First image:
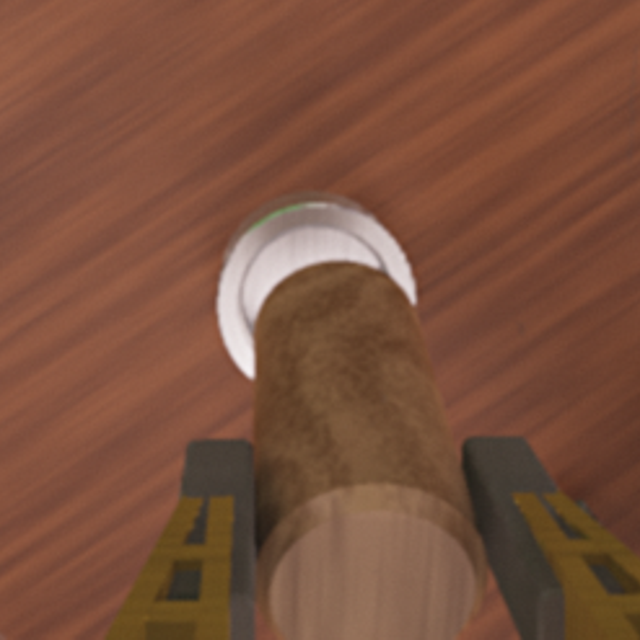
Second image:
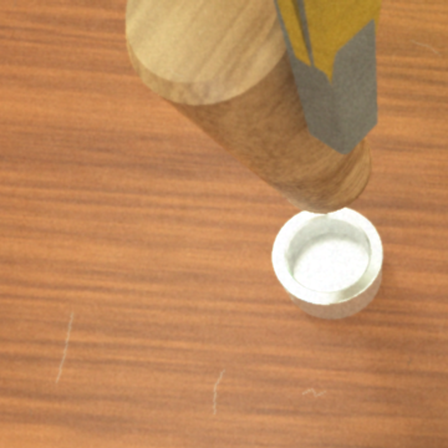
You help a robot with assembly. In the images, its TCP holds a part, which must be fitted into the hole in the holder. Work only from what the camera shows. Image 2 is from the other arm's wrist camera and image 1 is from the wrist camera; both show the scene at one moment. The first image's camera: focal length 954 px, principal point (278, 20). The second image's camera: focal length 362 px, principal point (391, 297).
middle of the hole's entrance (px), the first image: (316, 304)
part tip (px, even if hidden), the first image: (335, 325)
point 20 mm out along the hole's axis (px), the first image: (324, 330)
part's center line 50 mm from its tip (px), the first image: (368, 562)
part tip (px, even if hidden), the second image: (326, 168)
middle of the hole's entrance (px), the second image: (327, 251)
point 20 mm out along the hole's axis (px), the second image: (320, 225)
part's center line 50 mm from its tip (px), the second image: (220, 28)
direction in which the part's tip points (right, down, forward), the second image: [0.15, 0.09, 0.98]
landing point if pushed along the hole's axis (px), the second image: (339, 239)
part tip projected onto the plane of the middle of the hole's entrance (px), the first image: (317, 271)

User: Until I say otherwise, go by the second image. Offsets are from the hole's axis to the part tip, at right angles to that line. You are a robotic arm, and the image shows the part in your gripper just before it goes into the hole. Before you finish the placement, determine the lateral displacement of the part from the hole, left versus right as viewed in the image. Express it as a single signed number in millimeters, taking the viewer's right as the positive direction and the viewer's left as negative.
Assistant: +5.6 mm

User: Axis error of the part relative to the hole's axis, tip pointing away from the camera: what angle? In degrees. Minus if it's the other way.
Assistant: 12

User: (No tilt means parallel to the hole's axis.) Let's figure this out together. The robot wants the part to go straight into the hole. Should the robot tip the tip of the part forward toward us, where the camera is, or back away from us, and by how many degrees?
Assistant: Forward toward us, 12 degrees.

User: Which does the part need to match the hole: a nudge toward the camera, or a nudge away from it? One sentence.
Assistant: It needs a nudge toward the camera.
